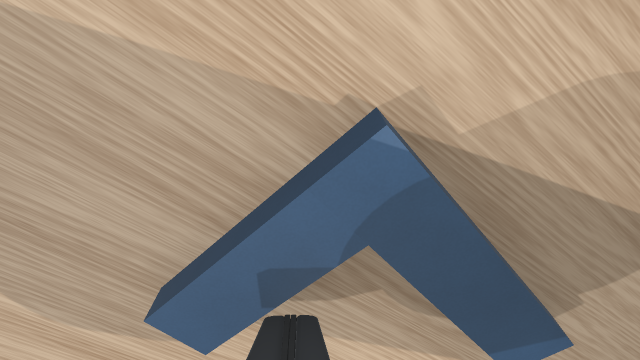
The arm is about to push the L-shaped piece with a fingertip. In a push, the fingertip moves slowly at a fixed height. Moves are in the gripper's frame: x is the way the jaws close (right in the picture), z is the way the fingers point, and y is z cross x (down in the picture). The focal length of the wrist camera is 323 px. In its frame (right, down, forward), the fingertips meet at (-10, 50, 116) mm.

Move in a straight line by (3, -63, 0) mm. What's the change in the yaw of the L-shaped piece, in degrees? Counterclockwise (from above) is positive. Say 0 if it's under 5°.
-42

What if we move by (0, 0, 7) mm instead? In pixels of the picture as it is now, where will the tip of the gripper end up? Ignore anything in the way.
(292, 305)
